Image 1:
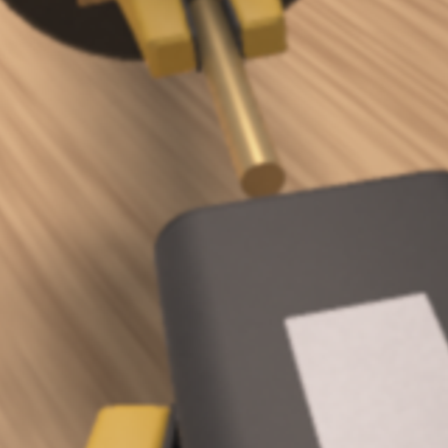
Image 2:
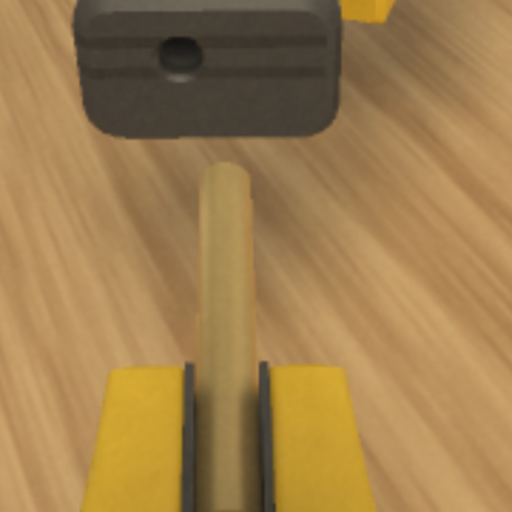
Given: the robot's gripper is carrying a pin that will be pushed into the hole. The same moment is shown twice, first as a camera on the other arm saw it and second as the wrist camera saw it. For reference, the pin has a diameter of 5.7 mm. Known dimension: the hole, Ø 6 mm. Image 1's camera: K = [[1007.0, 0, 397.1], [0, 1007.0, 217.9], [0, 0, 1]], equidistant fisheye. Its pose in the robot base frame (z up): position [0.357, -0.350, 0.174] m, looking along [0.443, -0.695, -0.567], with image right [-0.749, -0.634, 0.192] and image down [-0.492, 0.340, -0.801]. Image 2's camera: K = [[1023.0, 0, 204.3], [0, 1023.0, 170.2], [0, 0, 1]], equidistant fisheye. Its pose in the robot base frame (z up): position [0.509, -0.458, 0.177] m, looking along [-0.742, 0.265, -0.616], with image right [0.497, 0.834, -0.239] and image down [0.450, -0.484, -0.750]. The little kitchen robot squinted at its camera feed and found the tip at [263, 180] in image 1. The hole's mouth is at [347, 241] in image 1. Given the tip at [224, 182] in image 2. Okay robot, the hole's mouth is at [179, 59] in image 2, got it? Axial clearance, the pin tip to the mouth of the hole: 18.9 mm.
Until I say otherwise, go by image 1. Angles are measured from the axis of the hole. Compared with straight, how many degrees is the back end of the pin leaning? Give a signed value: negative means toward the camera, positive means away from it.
-3°
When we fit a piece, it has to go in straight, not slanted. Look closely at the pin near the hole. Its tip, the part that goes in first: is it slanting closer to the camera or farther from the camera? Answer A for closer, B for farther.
B
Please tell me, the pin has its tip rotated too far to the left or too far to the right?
Too far to the right.
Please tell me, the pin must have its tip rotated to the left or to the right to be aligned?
To the left.
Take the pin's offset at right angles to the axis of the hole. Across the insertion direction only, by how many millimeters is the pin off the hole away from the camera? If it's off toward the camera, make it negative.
+2.6 mm
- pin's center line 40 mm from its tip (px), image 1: [209, 27]
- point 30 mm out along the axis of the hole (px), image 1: [294, 100]
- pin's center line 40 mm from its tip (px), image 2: [227, 477]
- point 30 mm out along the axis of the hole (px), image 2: [158, 225]
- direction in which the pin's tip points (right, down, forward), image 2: [0.01, -0.61, 0.79]
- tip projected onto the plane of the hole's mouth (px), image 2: [230, 84]
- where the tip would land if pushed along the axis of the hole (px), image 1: [292, 279]
